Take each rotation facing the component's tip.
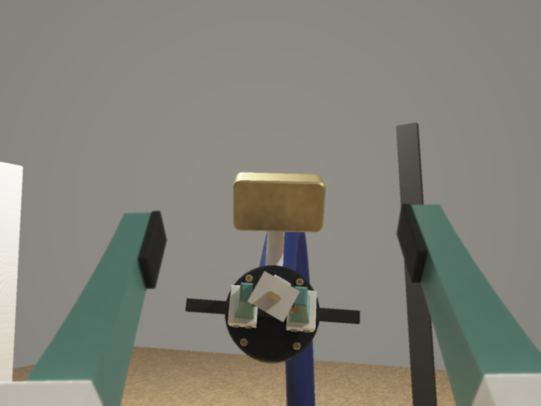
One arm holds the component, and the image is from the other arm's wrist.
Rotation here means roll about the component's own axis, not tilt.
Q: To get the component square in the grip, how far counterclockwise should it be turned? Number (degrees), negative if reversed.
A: 25.7

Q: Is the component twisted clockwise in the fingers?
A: Yes
